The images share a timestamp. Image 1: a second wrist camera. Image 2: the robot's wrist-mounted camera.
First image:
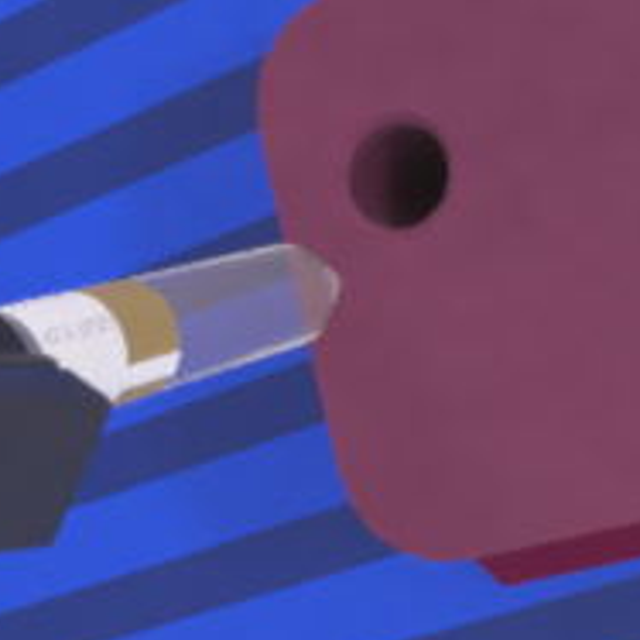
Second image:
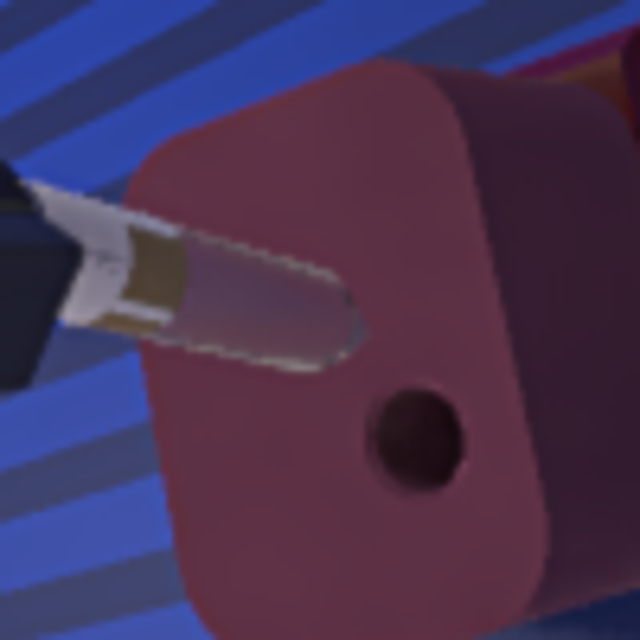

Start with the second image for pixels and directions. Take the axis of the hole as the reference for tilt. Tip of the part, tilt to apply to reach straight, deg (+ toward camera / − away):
7°
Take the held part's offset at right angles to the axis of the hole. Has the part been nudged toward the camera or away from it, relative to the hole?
Toward it
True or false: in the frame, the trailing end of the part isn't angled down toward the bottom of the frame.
True
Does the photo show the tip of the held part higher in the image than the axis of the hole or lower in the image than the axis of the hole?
higher
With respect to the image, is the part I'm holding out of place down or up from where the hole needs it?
up
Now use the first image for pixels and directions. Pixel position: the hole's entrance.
(394, 174)
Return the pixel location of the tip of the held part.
(329, 283)
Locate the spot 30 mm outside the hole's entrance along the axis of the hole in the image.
(258, 134)
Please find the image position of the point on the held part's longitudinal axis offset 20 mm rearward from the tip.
(210, 316)
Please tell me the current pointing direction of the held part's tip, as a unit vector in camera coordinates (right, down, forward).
[0.52, -0.19, 0.83]
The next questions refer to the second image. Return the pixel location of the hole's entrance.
(414, 440)
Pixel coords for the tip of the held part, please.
(358, 332)
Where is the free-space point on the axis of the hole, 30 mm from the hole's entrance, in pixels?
(199, 472)
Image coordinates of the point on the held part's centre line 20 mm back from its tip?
(228, 299)
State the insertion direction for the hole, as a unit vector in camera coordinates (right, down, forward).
[0.67, -0.01, 0.74]
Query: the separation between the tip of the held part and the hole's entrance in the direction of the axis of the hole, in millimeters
11.2
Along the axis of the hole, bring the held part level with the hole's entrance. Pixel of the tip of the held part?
(430, 327)
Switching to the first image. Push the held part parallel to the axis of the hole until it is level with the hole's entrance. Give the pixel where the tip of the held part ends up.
(375, 289)
